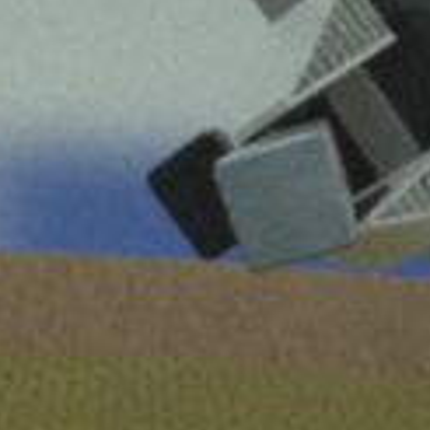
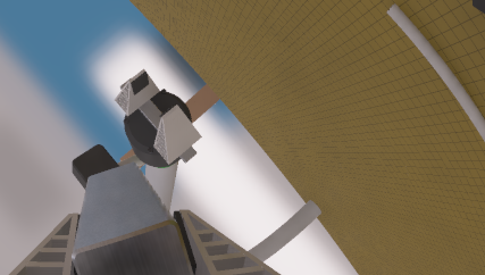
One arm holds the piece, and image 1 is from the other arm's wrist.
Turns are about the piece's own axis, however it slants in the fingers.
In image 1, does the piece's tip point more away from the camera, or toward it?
Toward

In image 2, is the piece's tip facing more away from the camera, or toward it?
Away

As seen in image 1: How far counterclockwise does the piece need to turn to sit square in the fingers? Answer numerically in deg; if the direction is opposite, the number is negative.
17
